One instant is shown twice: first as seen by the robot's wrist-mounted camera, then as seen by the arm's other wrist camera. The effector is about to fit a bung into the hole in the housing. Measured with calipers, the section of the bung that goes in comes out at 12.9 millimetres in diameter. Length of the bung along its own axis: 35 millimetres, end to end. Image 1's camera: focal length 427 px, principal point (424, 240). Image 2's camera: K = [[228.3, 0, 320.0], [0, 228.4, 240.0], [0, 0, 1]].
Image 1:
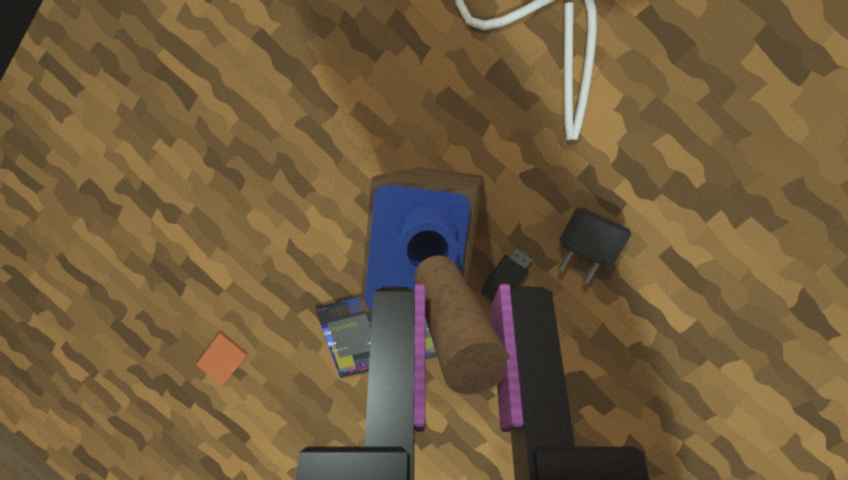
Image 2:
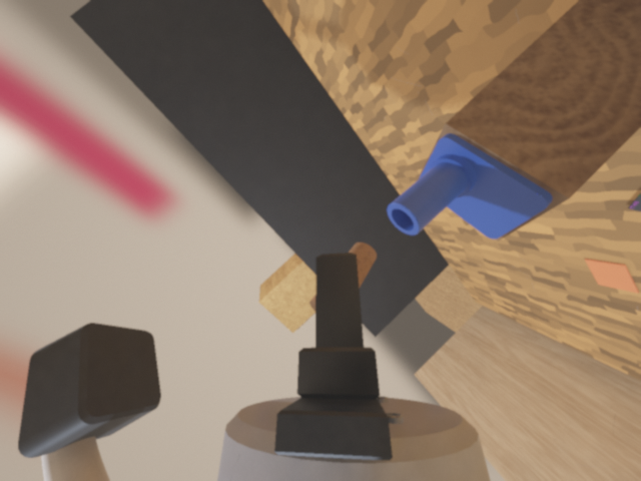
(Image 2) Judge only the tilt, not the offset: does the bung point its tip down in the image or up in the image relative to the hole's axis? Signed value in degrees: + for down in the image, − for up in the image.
-11
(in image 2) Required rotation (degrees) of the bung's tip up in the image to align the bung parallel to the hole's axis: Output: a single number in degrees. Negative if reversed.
-11
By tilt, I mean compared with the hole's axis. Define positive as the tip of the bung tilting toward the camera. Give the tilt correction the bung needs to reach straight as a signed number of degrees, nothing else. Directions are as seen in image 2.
17
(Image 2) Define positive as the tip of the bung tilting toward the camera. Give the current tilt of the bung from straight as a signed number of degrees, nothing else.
-17
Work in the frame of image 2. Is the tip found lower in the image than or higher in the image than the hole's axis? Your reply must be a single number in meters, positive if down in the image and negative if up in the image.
0.000
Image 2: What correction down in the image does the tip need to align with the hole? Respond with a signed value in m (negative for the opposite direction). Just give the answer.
0.000
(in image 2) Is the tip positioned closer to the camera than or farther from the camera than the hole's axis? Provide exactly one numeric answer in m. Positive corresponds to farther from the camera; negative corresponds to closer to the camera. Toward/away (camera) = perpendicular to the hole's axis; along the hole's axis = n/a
-0.002
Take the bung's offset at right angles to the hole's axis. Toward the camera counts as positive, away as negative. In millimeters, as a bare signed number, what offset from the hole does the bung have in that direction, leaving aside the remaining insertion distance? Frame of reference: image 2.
2
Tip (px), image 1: (435, 274)
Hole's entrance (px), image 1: (427, 250)
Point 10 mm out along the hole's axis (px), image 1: (428, 258)
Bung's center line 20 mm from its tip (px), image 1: (456, 322)
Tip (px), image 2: (365, 251)
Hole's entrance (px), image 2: (402, 219)
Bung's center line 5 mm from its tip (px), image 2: (360, 259)
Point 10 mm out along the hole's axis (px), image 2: (388, 232)
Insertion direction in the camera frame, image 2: [0.75, -0.62, 0.21]
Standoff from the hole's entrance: 0.026 m
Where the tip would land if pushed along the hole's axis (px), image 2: (403, 217)
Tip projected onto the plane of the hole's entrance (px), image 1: (433, 251)
